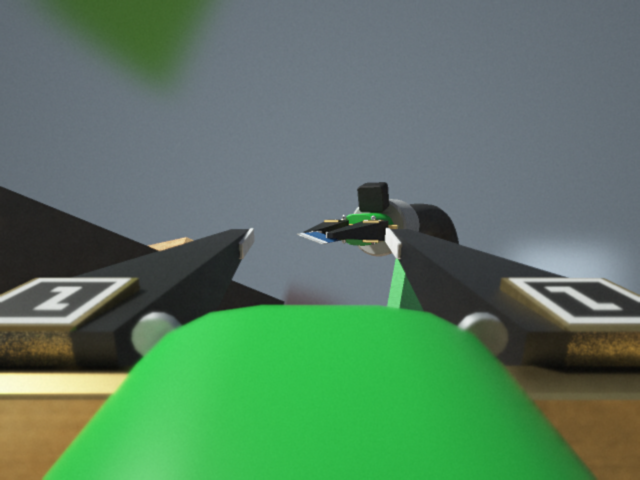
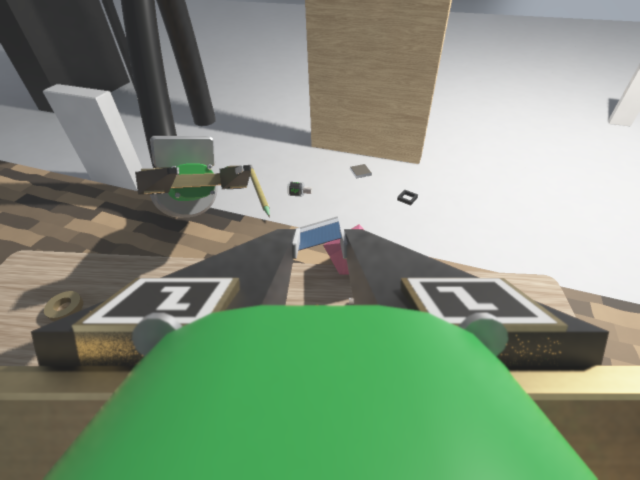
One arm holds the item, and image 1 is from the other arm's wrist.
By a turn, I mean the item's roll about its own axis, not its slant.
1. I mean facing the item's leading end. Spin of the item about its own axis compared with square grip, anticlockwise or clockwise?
clockwise
